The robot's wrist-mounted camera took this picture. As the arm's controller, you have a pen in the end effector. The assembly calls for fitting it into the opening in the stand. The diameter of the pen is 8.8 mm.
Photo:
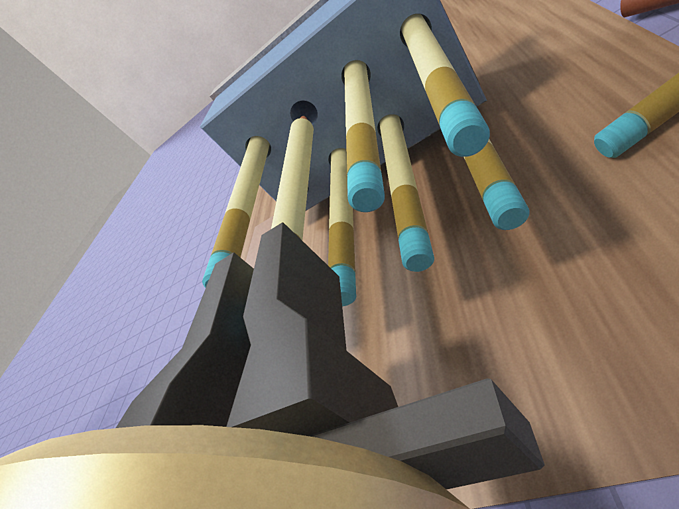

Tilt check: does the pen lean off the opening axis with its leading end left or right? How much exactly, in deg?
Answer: 0°

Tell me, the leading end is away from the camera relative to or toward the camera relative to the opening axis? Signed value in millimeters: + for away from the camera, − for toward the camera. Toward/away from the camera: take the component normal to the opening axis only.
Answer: 0
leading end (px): [304, 116]
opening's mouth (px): [304, 114]
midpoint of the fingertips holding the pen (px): [278, 270]
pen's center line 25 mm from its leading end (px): [299, 146]
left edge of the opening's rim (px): [290, 111]
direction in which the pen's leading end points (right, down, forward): [0.00, -0.69, 0.72]
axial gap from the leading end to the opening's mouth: 2 mm
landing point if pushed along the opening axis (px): [304, 113]
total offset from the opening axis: 0 mm
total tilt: 0°
